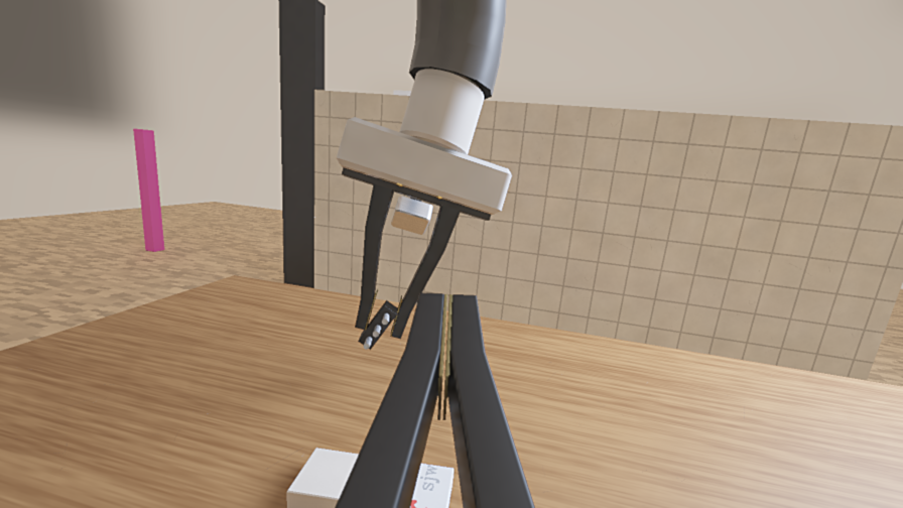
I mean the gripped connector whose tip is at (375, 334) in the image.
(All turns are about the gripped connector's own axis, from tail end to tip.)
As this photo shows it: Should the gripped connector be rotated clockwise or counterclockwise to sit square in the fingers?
counterclockwise

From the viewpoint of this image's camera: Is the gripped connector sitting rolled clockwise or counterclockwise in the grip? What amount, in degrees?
clockwise, 21°
